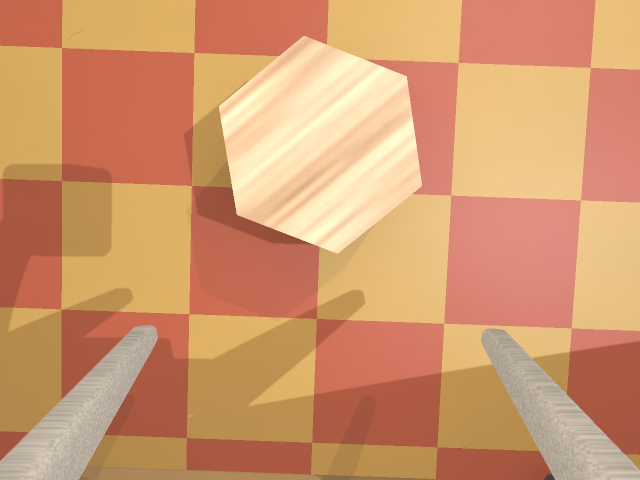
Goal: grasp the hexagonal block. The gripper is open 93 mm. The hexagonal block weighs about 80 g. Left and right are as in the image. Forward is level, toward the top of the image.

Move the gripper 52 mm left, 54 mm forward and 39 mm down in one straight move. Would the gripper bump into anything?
Yes
